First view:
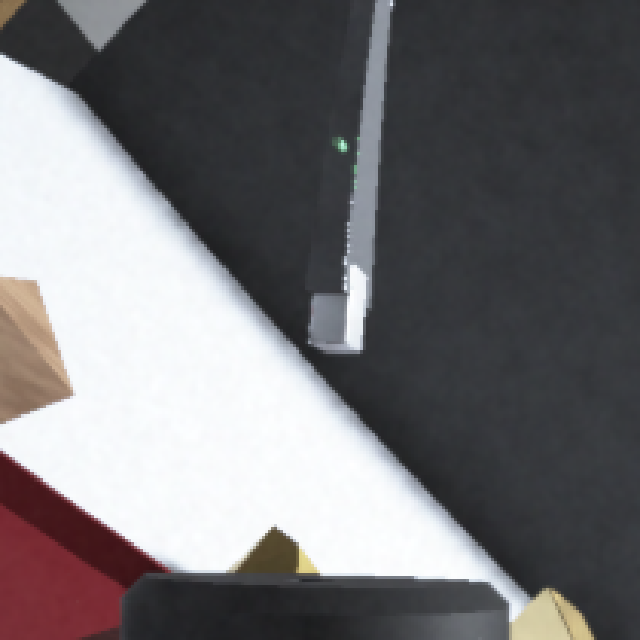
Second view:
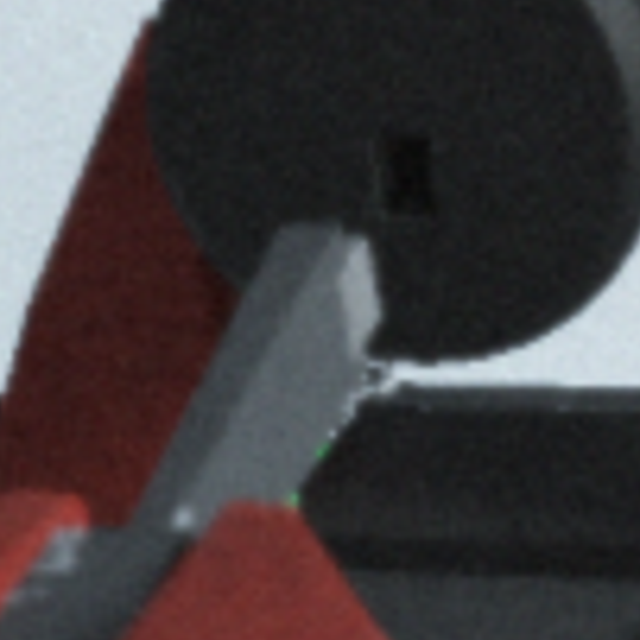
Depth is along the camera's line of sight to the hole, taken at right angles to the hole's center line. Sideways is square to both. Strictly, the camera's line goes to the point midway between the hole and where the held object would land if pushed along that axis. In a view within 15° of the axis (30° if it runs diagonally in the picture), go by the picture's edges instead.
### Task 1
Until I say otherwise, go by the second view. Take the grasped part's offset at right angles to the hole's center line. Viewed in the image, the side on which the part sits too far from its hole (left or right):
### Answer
Right

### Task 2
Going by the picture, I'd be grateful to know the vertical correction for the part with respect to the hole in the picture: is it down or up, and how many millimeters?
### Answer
Down, 1.3 mm

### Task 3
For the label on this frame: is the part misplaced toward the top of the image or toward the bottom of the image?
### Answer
Top

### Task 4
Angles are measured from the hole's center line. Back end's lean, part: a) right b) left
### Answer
a

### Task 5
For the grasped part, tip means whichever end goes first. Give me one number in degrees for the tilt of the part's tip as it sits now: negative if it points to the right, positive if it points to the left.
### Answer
+2°

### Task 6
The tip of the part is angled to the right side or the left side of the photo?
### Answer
It is angled to the left side.
